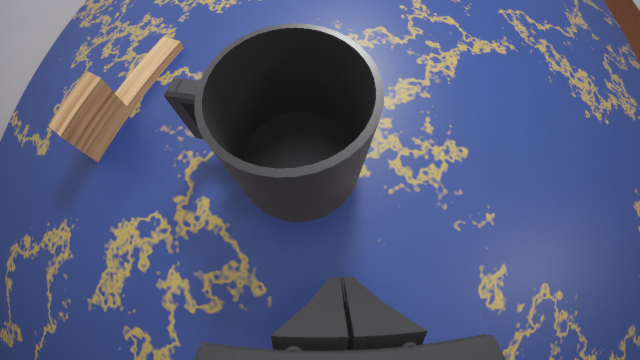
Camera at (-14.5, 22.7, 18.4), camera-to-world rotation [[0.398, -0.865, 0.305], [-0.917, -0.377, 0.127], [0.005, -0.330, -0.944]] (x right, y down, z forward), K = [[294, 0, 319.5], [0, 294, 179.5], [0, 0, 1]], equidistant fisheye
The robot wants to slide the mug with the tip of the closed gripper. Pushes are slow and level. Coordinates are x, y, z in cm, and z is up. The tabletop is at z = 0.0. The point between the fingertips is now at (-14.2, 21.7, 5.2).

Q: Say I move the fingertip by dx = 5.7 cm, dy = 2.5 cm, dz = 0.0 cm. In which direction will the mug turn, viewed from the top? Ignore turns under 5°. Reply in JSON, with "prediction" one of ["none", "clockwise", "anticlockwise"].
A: {"prediction": "anticlockwise"}
